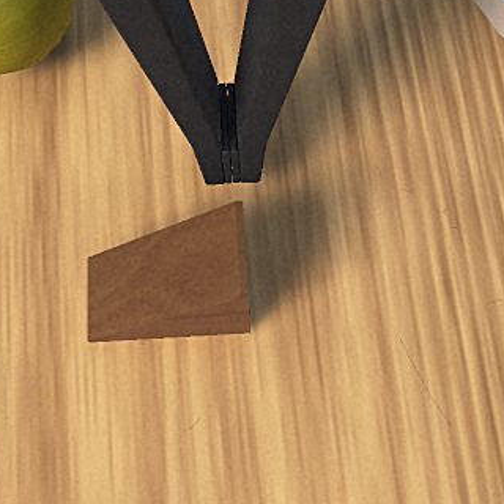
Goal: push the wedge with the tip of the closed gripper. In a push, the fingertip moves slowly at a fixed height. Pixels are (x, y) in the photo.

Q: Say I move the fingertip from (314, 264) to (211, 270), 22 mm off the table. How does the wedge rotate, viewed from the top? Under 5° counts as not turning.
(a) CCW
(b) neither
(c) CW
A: b
